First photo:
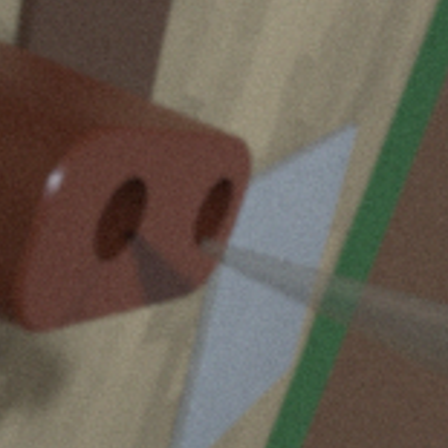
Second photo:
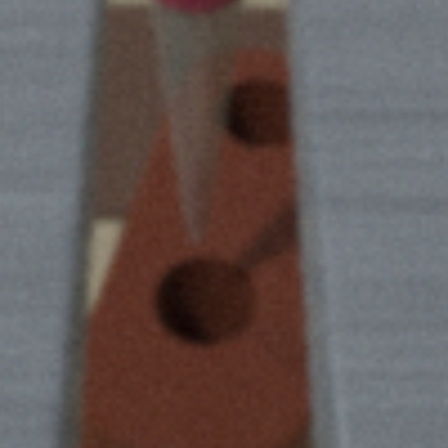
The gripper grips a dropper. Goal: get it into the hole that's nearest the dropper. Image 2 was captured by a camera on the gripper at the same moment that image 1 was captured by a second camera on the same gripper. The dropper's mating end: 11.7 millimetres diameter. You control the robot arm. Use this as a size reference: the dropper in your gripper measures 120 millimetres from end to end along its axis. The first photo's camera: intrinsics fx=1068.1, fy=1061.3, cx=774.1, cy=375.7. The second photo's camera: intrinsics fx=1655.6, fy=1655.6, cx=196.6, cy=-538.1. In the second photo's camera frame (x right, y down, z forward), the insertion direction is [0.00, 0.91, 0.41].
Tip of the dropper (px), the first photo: (203, 245)
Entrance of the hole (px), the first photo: (121, 219)
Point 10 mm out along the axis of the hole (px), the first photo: (188, 245)
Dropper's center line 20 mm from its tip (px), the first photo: (332, 295)
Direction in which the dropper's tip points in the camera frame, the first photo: [-0.91, -0.37, -0.17]
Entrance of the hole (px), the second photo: (205, 300)
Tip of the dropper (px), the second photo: (197, 236)
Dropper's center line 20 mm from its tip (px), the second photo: (197, 123)
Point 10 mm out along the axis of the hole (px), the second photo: (205, 247)
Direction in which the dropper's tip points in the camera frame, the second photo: [0.00, 0.91, 0.41]
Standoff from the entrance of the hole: 1.23 cm
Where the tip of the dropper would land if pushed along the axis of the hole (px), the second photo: (197, 302)
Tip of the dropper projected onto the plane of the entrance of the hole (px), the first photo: (121, 213)
